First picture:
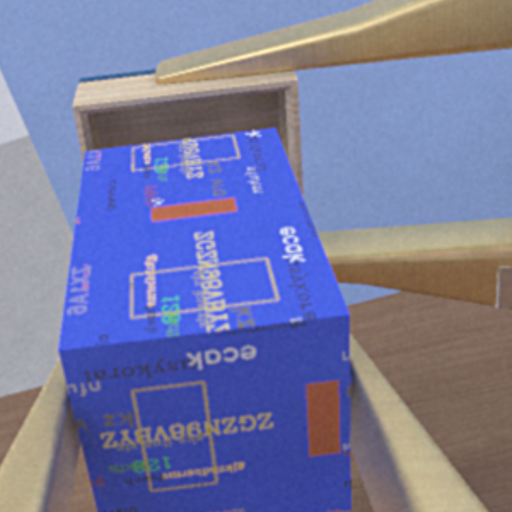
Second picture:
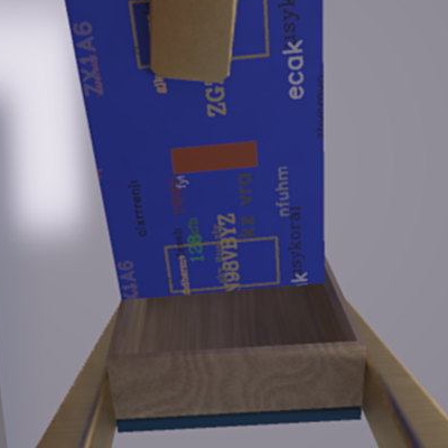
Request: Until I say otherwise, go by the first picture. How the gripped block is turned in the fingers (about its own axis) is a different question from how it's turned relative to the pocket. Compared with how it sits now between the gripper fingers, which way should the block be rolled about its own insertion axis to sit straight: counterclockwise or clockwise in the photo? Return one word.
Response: clockwise
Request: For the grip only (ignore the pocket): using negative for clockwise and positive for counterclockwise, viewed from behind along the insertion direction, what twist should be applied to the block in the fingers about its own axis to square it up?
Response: -4°
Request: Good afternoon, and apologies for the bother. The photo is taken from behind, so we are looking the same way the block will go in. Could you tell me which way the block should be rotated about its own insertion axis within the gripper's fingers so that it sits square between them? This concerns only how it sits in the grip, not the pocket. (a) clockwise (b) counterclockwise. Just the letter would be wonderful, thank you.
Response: a
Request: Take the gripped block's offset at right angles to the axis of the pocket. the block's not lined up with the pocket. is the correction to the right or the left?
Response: to the right
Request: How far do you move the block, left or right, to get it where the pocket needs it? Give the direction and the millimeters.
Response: 2.9 mm right
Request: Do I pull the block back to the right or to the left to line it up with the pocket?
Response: right
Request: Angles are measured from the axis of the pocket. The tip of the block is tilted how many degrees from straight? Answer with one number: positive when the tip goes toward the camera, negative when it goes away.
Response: +2°
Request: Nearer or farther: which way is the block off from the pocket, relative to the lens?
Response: Farther
